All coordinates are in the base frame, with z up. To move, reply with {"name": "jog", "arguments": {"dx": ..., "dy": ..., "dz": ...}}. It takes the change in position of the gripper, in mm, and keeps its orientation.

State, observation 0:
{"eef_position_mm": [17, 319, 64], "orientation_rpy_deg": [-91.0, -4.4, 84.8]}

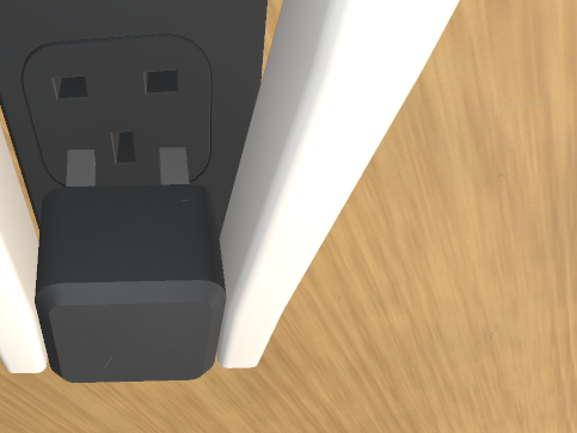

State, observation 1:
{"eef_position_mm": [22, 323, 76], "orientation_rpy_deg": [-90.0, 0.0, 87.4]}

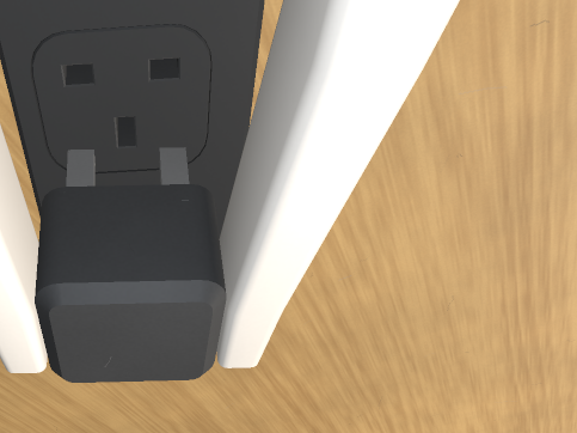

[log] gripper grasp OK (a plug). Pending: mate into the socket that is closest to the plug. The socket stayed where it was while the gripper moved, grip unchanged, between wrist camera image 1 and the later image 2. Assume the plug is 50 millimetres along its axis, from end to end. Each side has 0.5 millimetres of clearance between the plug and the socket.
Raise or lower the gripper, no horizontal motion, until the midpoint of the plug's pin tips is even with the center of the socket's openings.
{"name": "jog", "arguments": {"dx": 0, "dy": 0, "dz": -24}}
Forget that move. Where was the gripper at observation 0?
[17, 319, 64]
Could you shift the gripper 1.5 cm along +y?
{"name": "jog", "arguments": {"dx": 0, "dy": 15, "dz": 0}}
